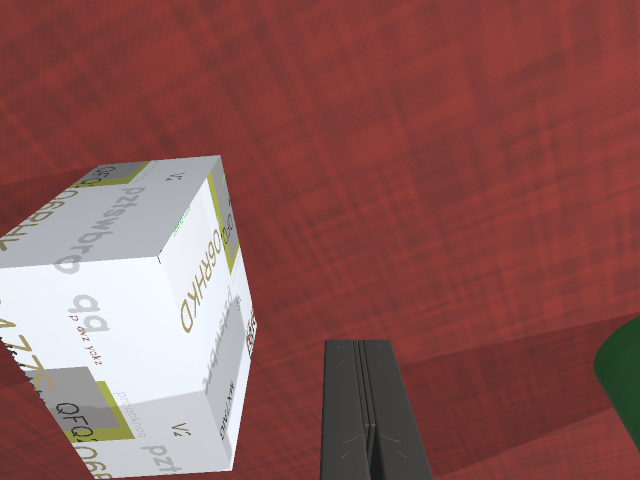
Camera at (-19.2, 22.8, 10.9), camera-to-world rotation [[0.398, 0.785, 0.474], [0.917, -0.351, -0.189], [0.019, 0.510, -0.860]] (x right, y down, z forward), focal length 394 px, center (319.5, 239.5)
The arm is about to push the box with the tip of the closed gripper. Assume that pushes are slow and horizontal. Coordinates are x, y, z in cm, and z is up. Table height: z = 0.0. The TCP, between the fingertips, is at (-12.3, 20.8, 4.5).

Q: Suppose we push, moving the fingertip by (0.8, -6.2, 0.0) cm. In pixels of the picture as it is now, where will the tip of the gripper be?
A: (151, 447)

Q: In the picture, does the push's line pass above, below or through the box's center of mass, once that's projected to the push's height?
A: Below it

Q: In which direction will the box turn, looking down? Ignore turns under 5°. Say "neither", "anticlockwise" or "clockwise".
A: clockwise
